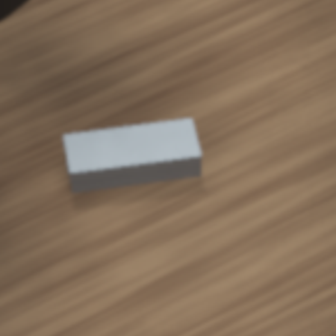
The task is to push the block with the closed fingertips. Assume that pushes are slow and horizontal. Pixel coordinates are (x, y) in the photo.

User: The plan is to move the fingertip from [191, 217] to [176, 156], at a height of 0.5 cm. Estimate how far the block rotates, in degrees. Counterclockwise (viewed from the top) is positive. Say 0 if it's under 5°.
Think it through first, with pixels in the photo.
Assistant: In the photo, it goes mostly up.
The center of mass is at [132, 155].
The push's line passes right of the center of mass.
Pushing up, right of the center of mass, turns it counterclockwise.
Answer: 44
